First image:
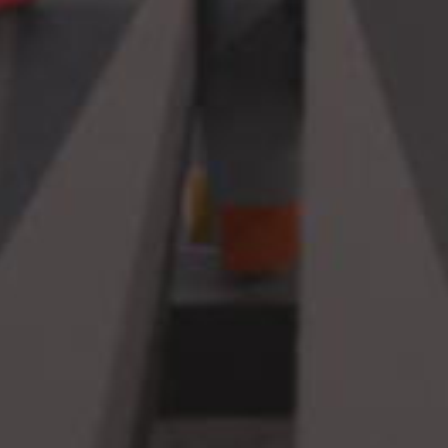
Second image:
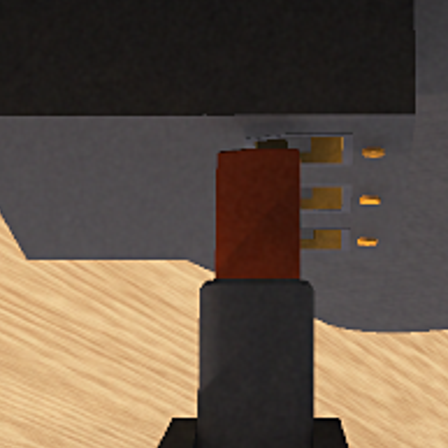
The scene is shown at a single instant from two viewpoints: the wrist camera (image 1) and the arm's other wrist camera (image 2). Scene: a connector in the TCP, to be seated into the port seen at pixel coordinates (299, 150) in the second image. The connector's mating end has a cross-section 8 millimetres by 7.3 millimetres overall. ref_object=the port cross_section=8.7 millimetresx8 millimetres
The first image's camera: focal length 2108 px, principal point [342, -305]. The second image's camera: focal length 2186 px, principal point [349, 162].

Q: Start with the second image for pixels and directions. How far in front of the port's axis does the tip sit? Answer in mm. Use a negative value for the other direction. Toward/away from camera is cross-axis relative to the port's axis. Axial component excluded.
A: 5

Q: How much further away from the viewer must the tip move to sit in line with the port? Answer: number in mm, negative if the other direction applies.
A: 5

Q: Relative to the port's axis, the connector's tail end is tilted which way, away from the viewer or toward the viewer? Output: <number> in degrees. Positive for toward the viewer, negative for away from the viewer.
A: 0
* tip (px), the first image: [259, 239]
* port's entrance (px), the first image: [226, 209]
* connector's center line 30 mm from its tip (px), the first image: [253, 28]
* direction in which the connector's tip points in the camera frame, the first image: [-0.01, 0.78, 0.63]
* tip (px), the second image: [259, 159]
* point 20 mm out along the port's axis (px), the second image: [298, 365]
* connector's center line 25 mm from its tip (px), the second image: [256, 439]
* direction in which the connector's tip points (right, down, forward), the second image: [0.00, -0.96, 0.27]
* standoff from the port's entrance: 2 mm
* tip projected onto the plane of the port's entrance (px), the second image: [259, 133]
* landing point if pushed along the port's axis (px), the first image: [260, 254]
